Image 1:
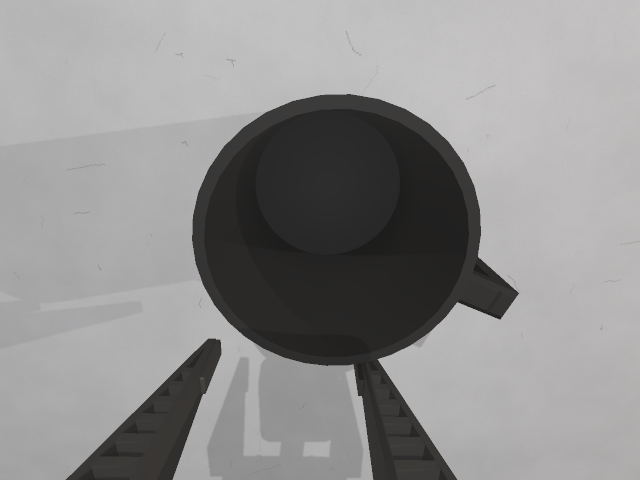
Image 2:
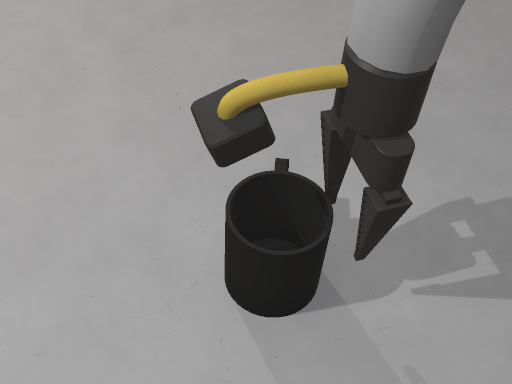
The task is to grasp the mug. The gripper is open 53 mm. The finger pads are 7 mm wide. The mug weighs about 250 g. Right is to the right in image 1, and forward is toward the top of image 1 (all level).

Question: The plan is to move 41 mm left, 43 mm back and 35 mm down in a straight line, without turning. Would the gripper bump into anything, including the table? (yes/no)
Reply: no
